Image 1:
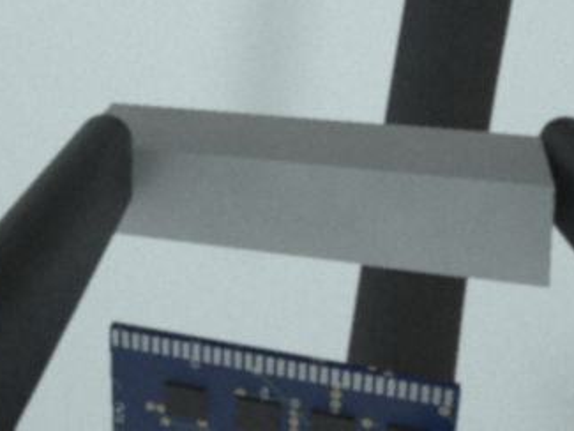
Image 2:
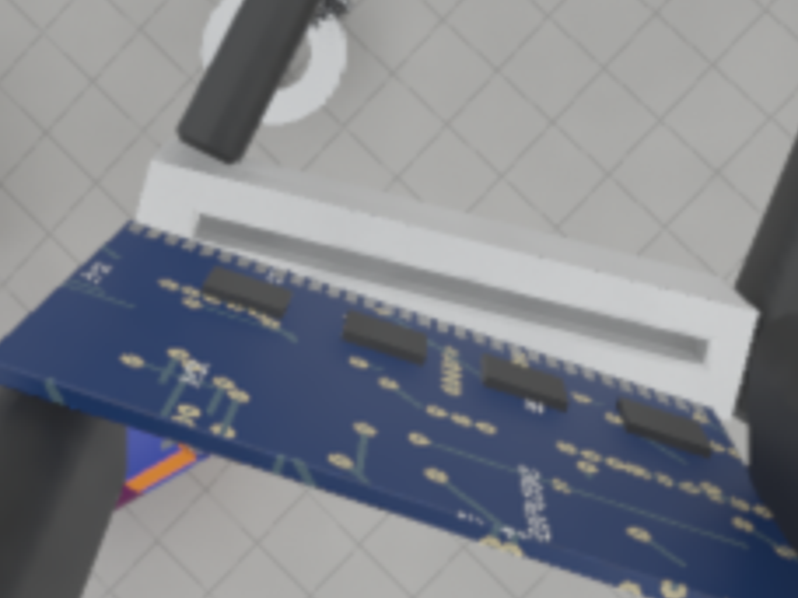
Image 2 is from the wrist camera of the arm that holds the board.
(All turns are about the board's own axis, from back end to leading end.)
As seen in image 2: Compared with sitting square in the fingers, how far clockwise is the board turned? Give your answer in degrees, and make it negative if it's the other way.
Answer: 17
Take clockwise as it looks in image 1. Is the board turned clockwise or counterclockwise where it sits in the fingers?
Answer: counterclockwise
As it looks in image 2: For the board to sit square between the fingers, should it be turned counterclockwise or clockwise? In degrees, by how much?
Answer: counterclockwise, 17 deg
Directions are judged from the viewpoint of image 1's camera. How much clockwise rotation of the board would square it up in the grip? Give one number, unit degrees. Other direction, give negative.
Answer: 17
